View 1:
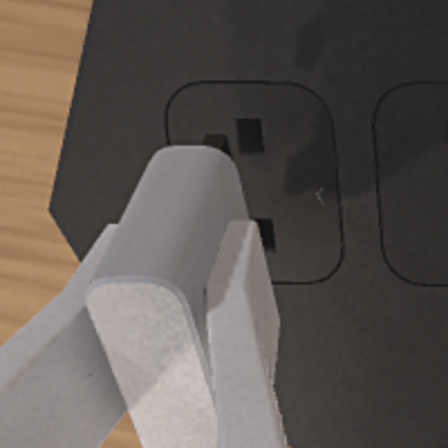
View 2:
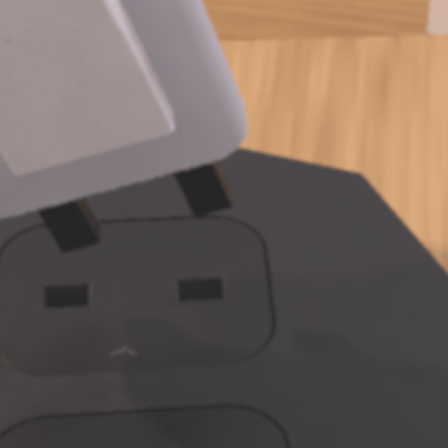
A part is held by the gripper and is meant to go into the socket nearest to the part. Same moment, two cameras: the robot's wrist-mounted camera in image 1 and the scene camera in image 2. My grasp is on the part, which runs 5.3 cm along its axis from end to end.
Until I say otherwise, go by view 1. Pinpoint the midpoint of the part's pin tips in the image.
(231, 194)
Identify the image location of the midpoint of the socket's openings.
(256, 186)
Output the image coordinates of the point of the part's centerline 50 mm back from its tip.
(167, 368)
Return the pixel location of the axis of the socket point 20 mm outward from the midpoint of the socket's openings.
(224, 216)
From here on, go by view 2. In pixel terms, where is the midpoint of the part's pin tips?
(147, 223)
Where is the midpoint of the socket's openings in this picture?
(133, 291)
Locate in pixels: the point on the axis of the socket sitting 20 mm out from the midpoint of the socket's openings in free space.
(127, 198)
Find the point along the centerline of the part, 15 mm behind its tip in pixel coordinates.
(114, 158)
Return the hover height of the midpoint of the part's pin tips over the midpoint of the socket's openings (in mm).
14.6 mm
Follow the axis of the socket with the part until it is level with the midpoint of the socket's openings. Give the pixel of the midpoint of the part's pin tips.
(151, 290)
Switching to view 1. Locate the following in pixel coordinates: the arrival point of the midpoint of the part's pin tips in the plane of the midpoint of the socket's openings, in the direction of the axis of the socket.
(254, 173)
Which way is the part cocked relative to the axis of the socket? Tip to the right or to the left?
left
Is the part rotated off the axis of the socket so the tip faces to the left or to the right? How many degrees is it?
left, 4°
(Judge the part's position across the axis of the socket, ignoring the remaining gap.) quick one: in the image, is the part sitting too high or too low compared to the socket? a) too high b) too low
a
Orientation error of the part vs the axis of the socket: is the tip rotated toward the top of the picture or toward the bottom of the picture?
up
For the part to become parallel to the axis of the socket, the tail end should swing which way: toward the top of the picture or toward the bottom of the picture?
up
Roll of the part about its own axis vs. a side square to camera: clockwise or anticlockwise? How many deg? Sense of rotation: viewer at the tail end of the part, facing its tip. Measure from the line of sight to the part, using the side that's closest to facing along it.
anticlockwise, 27°
